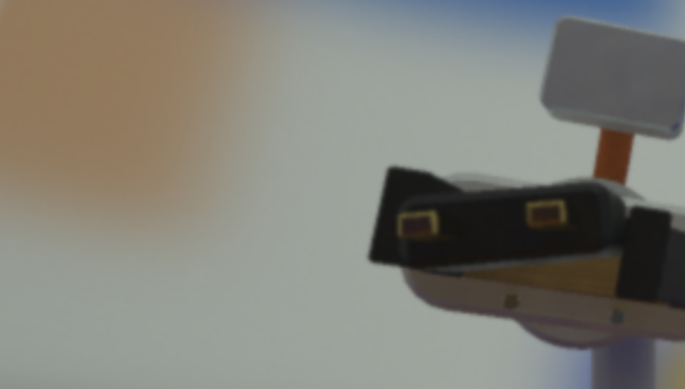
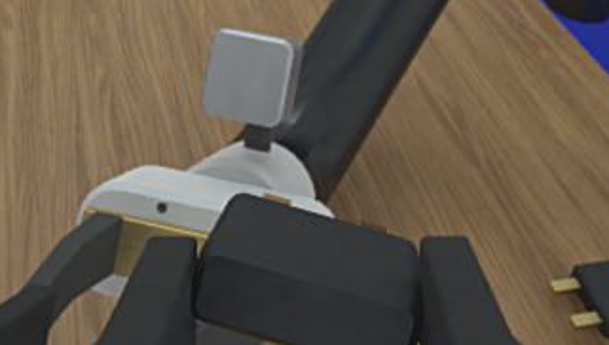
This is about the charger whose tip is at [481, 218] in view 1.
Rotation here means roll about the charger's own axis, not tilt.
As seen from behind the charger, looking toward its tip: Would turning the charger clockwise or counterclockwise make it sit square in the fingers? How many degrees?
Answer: Counterclockwise, 14.3°
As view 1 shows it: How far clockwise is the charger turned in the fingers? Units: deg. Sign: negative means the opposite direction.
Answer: -14.3
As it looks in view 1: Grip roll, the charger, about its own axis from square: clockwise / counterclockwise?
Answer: Counterclockwise
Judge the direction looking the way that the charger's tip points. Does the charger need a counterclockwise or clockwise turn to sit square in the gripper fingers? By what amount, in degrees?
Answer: Counterclockwise, 14.3°
